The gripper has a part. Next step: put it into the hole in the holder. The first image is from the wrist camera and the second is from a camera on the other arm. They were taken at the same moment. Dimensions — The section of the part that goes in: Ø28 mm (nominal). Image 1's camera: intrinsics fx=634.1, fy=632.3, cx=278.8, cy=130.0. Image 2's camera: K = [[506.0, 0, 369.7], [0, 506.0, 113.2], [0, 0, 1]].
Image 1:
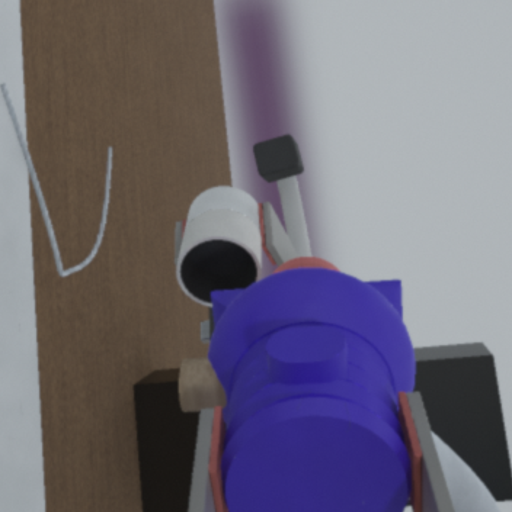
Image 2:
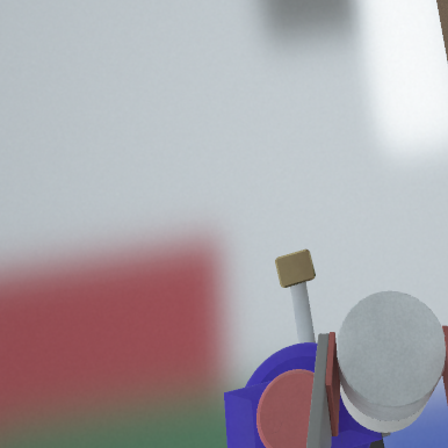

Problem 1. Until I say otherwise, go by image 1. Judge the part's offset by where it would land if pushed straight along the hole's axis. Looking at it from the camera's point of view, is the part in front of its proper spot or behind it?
front
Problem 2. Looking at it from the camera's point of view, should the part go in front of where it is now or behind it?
behind
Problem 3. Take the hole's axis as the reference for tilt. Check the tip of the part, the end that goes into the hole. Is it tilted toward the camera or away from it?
Away from it
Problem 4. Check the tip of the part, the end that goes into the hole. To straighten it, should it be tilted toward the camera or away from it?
Toward the camera
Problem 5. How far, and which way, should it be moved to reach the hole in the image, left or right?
31.5 mm left
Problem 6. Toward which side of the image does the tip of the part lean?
Right
